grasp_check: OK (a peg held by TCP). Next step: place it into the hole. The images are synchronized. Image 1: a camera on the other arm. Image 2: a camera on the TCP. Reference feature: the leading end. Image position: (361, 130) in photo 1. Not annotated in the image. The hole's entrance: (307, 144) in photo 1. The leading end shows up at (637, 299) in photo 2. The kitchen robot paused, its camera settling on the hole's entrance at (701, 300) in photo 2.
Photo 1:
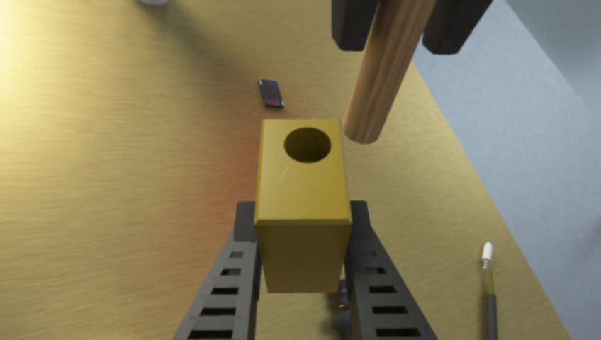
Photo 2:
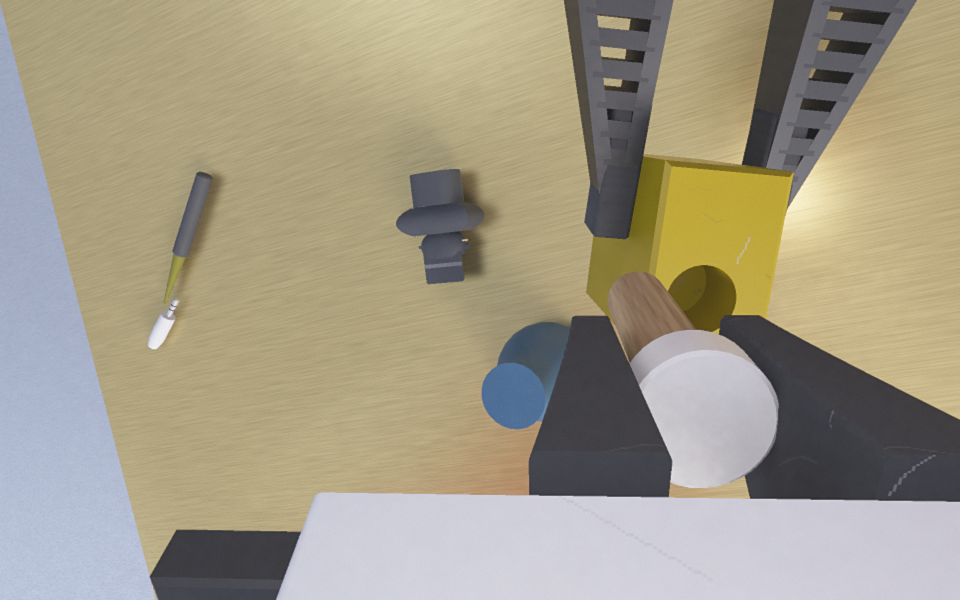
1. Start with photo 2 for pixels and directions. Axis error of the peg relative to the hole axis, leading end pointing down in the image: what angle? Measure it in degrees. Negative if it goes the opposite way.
-1.0

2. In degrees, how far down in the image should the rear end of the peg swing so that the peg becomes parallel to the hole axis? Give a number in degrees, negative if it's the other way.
-1.0

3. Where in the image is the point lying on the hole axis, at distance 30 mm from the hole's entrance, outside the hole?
(771, 347)

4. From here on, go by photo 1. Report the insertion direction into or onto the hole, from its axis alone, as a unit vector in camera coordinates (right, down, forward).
[0.00, 0.60, 0.80]

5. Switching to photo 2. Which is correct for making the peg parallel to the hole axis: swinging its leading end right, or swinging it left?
left

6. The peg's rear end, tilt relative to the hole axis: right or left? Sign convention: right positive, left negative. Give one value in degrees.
-7.5

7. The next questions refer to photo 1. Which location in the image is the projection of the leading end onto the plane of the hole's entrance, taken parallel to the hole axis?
(358, 145)

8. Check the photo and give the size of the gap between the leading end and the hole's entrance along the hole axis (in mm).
6.6 mm

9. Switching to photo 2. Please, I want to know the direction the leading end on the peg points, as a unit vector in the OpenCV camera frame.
[0.07, -0.25, 0.97]

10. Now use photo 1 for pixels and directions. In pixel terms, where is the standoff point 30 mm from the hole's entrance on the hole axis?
(309, 56)

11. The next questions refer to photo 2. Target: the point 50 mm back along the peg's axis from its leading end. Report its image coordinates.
(697, 410)

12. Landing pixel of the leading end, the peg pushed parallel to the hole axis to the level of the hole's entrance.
(627, 291)

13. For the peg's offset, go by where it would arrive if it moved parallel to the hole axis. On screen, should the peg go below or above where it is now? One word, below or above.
below
